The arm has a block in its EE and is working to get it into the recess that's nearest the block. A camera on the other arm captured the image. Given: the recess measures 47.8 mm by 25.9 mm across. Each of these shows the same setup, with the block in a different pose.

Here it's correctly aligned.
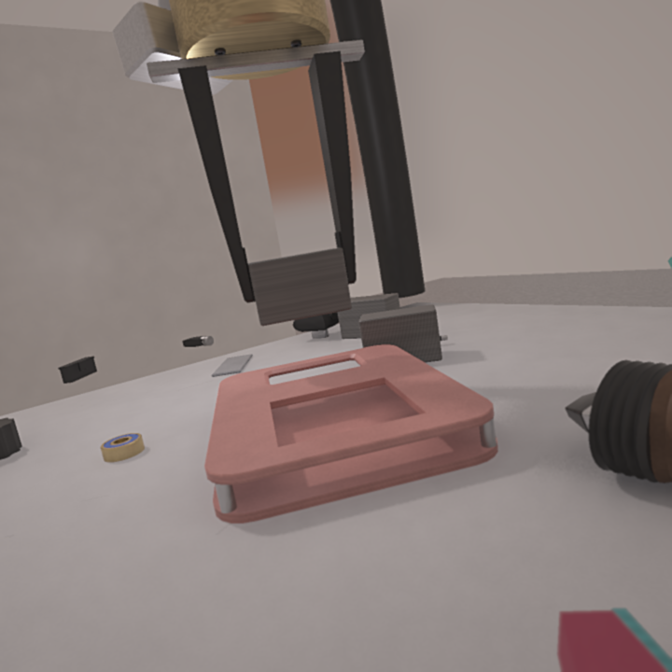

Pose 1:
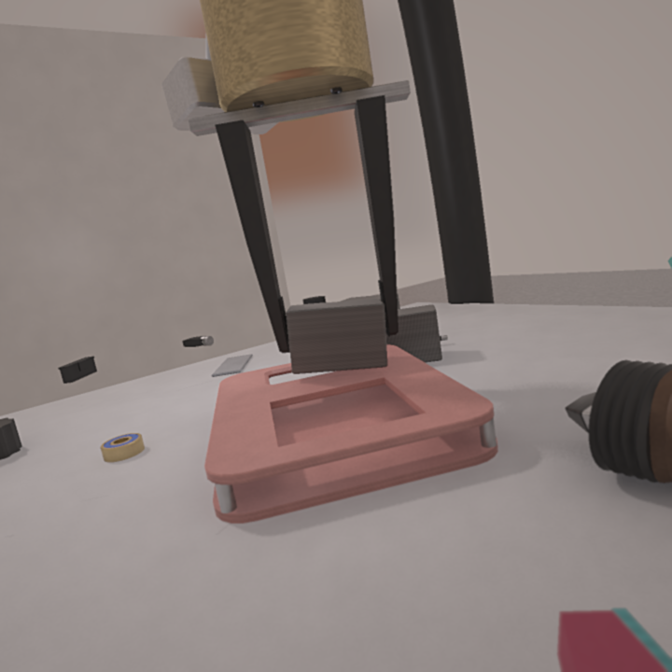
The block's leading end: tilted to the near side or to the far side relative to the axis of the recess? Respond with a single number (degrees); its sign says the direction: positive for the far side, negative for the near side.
0

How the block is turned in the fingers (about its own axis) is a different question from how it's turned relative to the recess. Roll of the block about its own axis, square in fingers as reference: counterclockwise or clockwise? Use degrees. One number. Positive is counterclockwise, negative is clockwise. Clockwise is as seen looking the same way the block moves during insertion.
0

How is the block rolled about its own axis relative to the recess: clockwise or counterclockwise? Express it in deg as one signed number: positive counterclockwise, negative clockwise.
-10
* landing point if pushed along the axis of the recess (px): (340,369)

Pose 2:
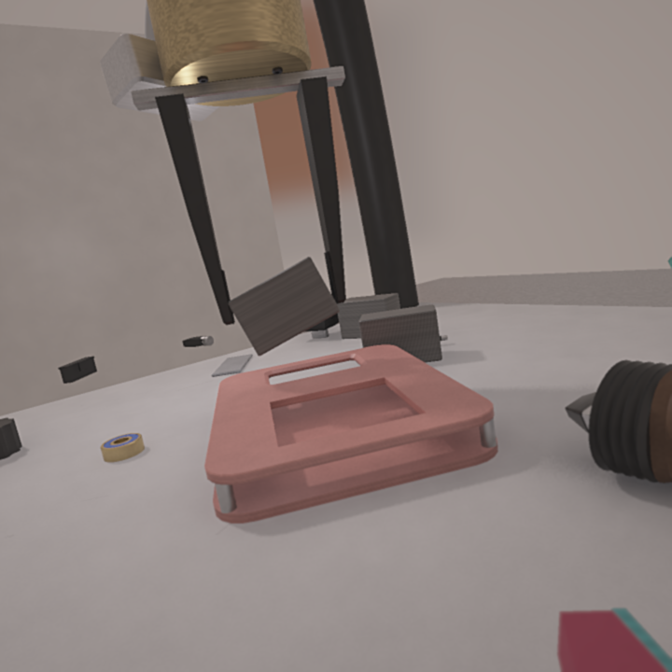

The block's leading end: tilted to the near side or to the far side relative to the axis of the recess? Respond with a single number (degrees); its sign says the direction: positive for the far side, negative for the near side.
-7

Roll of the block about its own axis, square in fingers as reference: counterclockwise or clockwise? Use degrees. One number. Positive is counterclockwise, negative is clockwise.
-8

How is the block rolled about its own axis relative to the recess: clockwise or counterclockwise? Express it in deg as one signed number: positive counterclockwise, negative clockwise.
-6
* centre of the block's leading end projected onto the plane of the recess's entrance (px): (307,370)

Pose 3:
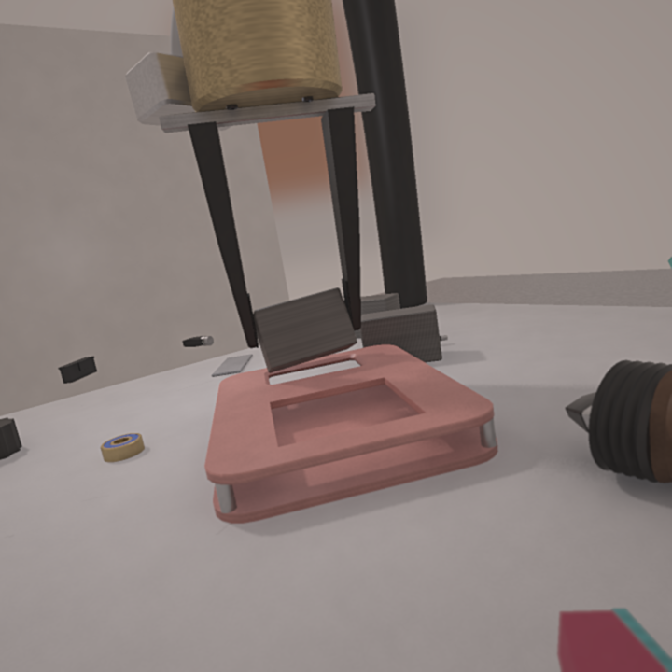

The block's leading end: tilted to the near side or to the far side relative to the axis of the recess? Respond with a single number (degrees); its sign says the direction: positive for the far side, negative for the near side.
-17

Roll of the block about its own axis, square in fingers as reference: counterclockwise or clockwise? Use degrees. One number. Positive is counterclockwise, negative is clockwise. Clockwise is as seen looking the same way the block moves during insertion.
5

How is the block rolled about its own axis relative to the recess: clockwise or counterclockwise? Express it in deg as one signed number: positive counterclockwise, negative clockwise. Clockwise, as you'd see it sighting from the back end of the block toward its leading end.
5
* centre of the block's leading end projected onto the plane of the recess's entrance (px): (314,368)

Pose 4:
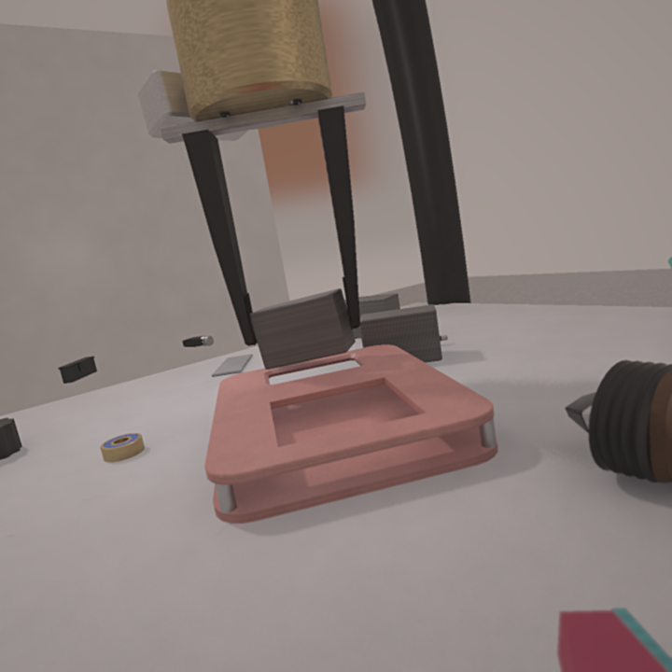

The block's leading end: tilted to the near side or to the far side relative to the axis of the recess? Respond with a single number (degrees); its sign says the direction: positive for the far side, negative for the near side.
-2

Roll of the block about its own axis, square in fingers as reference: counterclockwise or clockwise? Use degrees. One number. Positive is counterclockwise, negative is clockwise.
-14

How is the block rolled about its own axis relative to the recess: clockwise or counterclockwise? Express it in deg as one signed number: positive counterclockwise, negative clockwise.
-24
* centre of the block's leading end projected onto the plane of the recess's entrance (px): (312,365)

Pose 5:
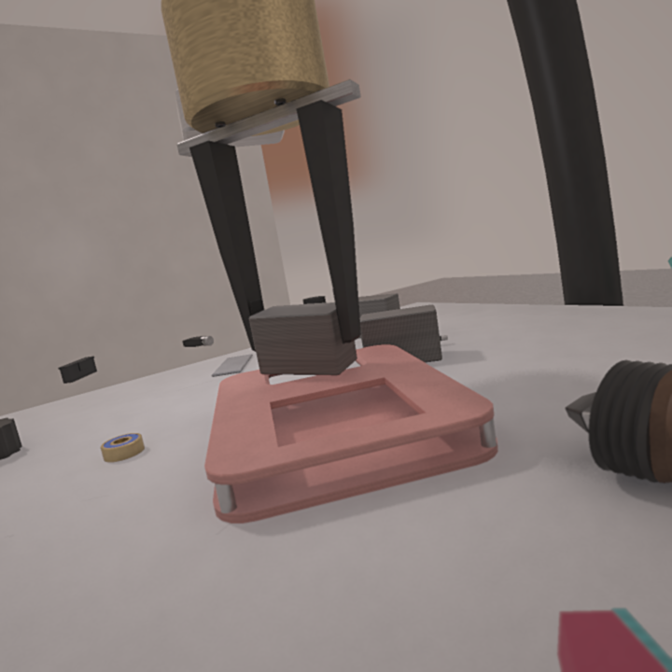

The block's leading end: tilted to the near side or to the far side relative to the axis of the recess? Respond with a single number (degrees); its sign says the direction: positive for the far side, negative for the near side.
4

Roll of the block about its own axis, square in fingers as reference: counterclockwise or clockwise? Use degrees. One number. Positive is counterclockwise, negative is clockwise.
0

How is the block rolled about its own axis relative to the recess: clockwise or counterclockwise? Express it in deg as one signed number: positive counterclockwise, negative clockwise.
-36
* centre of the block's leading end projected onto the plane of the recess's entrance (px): (309,370)

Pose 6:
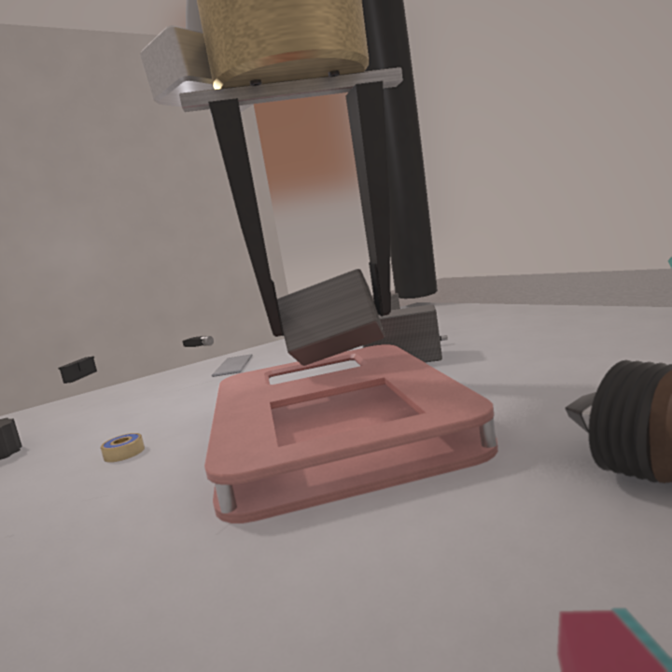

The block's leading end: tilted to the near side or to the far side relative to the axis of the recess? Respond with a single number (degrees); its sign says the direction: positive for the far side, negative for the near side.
-34

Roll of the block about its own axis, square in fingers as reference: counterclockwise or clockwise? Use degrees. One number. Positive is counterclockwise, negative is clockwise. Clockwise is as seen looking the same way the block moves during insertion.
-19

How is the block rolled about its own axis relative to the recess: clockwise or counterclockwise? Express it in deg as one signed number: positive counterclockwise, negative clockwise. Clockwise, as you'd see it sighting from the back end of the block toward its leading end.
-19
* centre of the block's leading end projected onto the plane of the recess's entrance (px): (342,369)

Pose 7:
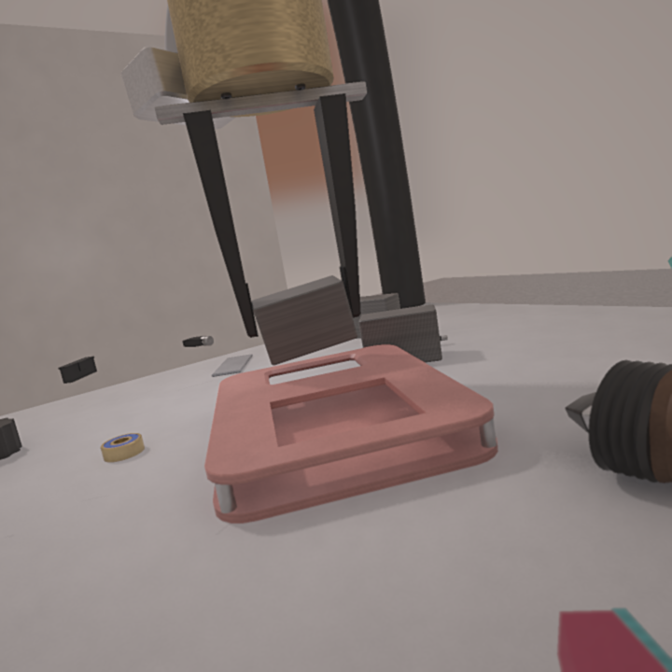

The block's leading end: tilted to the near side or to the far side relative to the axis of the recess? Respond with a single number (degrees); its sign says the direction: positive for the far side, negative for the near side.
6

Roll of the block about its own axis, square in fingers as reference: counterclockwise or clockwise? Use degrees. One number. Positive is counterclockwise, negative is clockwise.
0

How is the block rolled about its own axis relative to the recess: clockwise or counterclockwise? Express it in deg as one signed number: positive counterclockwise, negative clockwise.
0
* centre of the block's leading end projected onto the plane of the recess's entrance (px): (315,366)
